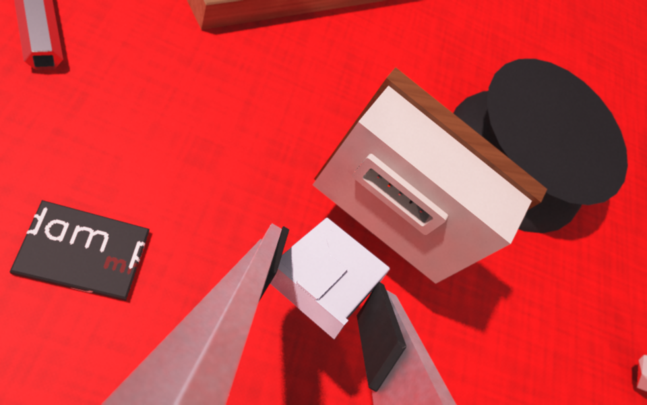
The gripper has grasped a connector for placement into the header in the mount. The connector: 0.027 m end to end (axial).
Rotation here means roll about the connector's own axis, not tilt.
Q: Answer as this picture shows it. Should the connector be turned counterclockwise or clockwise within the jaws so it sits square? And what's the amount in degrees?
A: 6° clockwise
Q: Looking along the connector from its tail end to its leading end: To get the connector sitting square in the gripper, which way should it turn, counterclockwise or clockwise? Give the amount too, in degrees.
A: 6° clockwise
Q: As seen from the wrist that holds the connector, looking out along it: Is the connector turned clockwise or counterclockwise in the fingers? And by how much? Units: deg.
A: 6° counterclockwise
